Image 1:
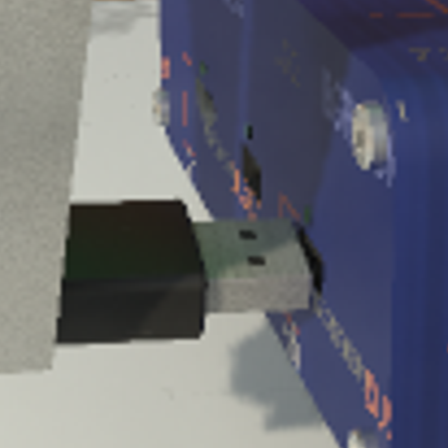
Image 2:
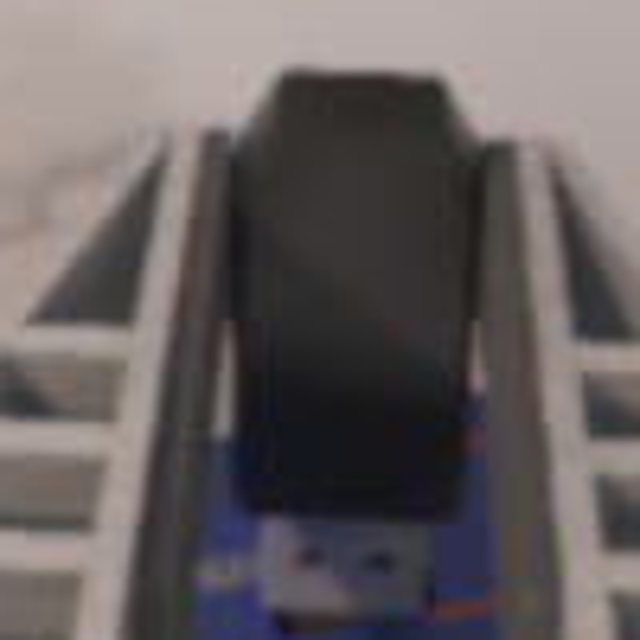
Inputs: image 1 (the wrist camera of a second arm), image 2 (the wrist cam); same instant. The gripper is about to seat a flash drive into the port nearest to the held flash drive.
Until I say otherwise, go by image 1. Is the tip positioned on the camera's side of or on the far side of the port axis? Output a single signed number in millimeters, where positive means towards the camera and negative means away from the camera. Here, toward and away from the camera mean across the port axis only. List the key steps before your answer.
Image 1: tip at (300, 262), port at (309, 259)
Image 2: tip at (342, 585), port at (351, 594)
Let g be the gap along the axis, d the offset away from image 1's camera, and s the offset downward in image 1
s ≈ 0.3 mm
In image 1 it looks 1.0 mm out along the axis: 0.98 g + 0.21 d = 1.0
In image 2 it looks -0.7 mm across the axis (right is positive): 0.82 d - 0.57 s = -0.7
Solving: g = 1.2 mm, d = -0.6 mm
Answer: 0.6
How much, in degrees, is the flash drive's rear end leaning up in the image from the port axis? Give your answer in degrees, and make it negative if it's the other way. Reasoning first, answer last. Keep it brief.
Tip at (300, 262)
20 mm back along its center line: (121, 270)
If it were straight, that would be at (121, 277)
The difference has a component of 6.7 px up in the image
At about 9.17 px/mm, that's 6.7 / 9.17 = 0.7 mm
Its rear end leans asin(0.7 / 20) = 2° that way, so its tip points down in the image
Answer: 2
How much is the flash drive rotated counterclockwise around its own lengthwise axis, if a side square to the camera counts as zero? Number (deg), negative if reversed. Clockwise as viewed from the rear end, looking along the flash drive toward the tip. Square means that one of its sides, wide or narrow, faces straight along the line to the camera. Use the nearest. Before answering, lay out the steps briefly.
Across its tip, its midline runs from (298, 279) to (302, 245)
Square to the camera, that would run from (301, 282) to (299, 242)
So it's rolled about 34° clockwise
Answer: -34
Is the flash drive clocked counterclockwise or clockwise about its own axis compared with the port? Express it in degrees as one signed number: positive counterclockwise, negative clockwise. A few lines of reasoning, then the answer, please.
Across its tip, its midline runs from (298, 279) to (302, 245)
Matched to the port, that would run from (299, 281) to (301, 243)
So it's rolled about 14° clockwise
Answer: -14
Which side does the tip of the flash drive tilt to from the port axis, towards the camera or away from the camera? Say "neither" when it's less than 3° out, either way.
neither
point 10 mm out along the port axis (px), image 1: (221, 266)
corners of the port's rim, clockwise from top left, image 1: (297, 220), (323, 257), (322, 301), (297, 261)
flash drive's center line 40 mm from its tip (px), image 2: (358, 174)
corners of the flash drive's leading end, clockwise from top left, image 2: (266, 554), (420, 560), (421, 617), (262, 610)
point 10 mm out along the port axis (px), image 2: (354, 496)
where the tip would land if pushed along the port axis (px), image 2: (342, 596)
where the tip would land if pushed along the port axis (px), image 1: (311, 261)
